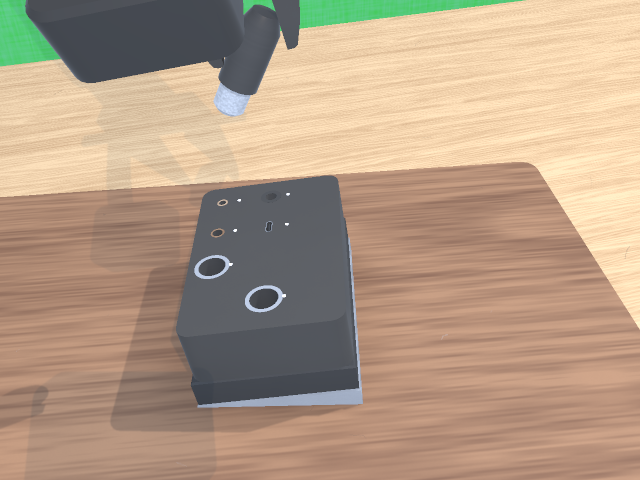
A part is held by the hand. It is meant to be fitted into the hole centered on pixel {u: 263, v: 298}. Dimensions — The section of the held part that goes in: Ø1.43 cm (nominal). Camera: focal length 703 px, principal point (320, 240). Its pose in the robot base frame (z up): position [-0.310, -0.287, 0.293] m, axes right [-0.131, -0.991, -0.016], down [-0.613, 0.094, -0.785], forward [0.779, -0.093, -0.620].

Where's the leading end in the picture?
(227, 109)
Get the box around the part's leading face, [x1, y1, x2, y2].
[216, 103, 237, 116]
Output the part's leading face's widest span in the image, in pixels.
23 px
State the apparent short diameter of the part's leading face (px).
10 px
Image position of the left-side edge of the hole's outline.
(249, 302)
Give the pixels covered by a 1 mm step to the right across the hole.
2.0
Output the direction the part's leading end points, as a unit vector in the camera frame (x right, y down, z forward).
[-0.40, 0.72, 0.56]
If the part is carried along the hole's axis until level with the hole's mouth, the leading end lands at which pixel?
(265, 261)
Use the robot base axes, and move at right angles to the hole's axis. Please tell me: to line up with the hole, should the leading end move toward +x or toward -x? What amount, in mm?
-x, 28.1 mm
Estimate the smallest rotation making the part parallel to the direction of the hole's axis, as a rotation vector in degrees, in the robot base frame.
[-32, 4, 0]
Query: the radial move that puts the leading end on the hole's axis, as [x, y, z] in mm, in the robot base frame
[-28.1, 2.9, 0.1]
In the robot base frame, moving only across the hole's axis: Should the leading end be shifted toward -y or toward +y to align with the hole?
+y
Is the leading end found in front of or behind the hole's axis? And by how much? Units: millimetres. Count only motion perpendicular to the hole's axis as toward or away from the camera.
behind, 27.7 mm
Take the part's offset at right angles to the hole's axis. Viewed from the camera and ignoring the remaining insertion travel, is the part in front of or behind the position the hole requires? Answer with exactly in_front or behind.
behind
